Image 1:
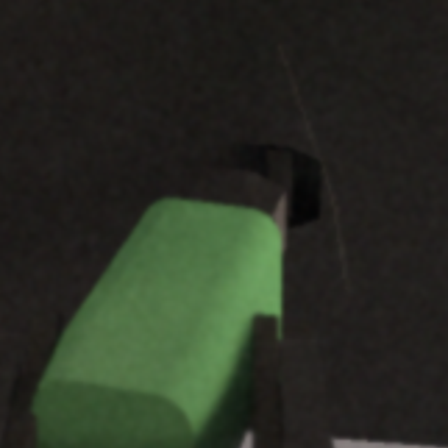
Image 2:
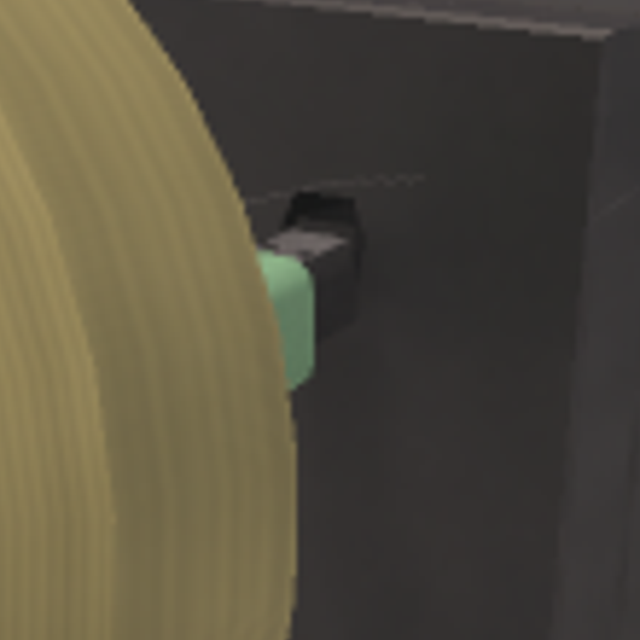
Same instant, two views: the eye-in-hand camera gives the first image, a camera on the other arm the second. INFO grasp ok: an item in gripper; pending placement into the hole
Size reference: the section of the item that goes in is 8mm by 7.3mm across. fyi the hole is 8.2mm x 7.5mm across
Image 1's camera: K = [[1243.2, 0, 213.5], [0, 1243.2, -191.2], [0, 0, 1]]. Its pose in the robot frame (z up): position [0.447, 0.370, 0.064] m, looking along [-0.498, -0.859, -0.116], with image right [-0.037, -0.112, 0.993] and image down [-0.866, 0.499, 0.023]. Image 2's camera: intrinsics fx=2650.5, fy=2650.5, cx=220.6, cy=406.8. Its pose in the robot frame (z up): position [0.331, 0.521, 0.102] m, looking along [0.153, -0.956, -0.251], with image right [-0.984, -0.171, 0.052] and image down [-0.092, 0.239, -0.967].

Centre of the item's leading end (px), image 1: (246, 212)
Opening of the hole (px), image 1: (279, 187)
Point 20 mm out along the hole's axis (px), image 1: (262, 311)
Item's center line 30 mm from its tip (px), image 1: (145, 410)
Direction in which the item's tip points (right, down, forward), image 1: [0.25, -0.13, 0.96]
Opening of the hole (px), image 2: (322, 235)
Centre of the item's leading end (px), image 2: (320, 273)
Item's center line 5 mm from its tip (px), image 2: (291, 288)
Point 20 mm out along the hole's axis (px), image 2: (210, 268)
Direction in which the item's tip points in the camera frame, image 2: [0.53, -0.31, 0.79]
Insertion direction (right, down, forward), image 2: [0.50, -0.19, 0.85]
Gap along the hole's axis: 2.4 mm
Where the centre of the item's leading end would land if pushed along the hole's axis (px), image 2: (332, 268)
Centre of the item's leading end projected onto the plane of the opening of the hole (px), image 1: (248, 199)

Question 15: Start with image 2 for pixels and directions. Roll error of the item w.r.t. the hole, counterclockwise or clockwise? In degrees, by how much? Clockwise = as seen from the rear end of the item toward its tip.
0°

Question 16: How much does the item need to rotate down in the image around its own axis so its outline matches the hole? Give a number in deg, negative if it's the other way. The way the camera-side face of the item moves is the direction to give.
0

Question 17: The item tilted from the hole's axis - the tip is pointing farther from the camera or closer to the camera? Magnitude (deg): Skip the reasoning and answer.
Closer, 5°

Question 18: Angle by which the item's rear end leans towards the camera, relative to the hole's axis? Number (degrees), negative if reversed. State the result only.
-5

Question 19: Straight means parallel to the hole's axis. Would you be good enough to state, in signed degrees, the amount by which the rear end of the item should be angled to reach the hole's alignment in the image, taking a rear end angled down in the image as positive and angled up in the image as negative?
-6°
